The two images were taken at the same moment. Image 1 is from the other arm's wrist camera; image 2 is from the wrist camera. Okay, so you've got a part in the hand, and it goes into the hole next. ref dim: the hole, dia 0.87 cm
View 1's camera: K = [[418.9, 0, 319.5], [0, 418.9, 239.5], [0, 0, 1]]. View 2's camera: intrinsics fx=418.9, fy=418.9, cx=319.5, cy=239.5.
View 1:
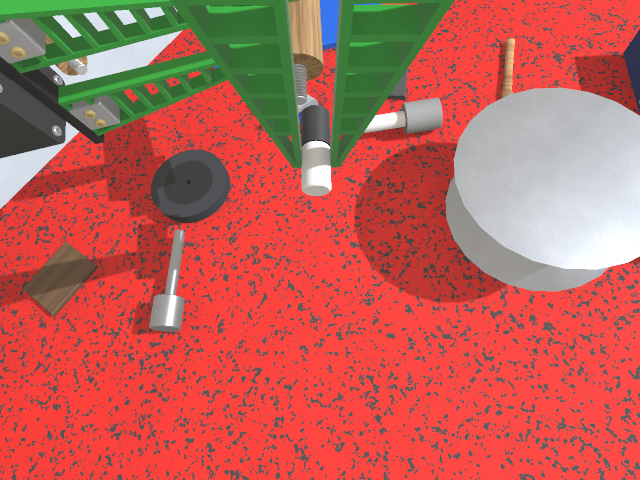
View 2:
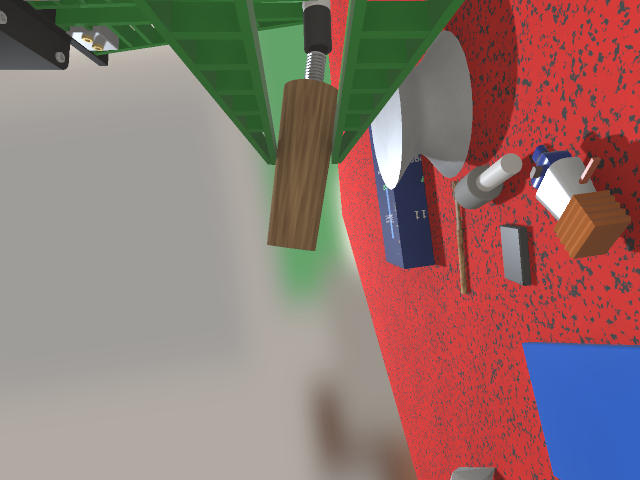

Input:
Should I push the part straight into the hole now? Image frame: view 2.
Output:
No. Tilt the part's tail end 10 degrees right, pivoting on its tip. Move the part 0.6 mm right and 7.3 mm away from the camera. Then push it straight in.
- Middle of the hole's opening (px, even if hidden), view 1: x=315, y=113
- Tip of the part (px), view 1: x=297, y=101
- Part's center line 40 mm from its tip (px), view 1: x=296, y=14
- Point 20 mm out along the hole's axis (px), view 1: x=314, y=73
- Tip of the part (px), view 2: x=317, y=55
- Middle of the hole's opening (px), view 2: x=318, y=49
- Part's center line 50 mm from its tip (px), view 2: x=300, y=178
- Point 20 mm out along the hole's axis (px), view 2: x=319, y=96
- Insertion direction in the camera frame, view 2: [-0.04, -1.00, 0.05]
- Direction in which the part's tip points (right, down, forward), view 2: [0.13, -0.99, 0.05]
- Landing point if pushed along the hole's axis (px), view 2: x=316, y=40
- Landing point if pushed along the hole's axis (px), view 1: x=297, y=114
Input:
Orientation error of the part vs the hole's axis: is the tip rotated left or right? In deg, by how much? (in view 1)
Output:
Right, 1 degree
